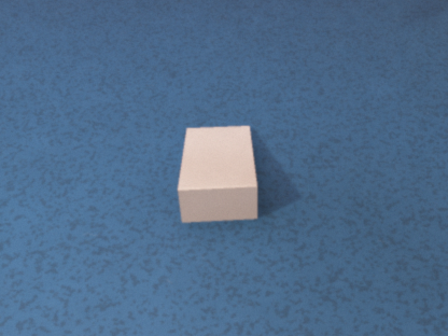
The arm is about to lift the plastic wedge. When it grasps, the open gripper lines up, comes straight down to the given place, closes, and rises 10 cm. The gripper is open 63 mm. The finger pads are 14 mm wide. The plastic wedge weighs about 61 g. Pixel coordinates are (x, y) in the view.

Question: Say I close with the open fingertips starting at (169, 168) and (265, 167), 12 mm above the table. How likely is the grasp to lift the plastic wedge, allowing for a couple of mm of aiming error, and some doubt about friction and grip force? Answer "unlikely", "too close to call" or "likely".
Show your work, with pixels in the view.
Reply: Way in: clear.
The fingers overlap it by 8 mm from their tips.
Width at the pads: 47 mm
Once gripped, the pads press on it head-on.
Weight: about 61 g
Center of mass: (218, 172), 1 mm horizontally from the middle of where it's gripped
The pads can hold that.
Answer: likely
